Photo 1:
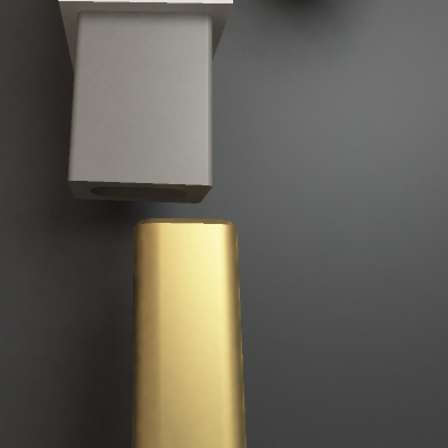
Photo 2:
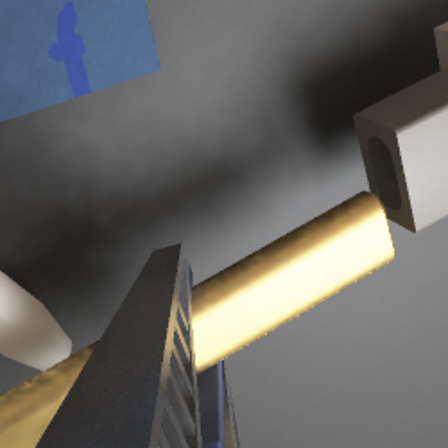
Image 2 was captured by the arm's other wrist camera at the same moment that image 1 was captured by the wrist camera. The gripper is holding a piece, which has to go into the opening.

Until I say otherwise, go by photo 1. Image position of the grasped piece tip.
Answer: [184, 222]
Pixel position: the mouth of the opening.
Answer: [138, 192]
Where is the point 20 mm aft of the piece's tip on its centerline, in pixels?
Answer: [187, 416]
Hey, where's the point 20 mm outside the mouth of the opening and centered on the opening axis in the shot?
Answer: [133, 369]
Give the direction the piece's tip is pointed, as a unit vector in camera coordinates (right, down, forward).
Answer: [0.03, -0.97, 0.26]
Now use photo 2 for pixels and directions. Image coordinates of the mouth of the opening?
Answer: [384, 174]
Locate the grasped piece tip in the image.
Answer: [380, 224]
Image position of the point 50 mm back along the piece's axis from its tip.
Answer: [65, 405]
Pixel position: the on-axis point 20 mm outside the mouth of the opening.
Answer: [260, 238]
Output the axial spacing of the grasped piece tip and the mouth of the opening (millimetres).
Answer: 4 mm
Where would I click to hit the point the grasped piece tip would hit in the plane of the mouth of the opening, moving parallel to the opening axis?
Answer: [403, 212]
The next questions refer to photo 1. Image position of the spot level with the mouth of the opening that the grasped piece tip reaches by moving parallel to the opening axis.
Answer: [184, 189]
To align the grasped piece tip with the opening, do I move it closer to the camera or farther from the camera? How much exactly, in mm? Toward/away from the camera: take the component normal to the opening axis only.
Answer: Farther, 3 mm
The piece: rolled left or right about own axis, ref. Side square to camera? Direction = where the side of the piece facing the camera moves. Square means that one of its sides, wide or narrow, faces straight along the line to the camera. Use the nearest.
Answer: Right
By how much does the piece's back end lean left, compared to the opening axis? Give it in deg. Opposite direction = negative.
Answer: -1.4
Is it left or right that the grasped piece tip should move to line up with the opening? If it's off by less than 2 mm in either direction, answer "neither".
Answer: Left
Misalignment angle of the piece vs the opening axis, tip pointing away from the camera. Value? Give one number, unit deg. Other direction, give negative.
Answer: 1.6
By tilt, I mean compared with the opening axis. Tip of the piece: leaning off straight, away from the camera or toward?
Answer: Away
